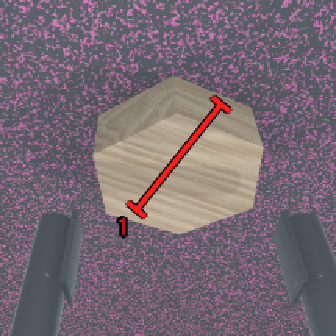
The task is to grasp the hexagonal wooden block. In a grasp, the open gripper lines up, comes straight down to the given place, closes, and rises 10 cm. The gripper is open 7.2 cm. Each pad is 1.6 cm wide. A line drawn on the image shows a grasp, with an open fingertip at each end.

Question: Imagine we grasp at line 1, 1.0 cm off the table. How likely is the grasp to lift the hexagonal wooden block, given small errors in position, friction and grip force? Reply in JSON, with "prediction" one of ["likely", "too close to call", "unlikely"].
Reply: {"prediction": "likely"}
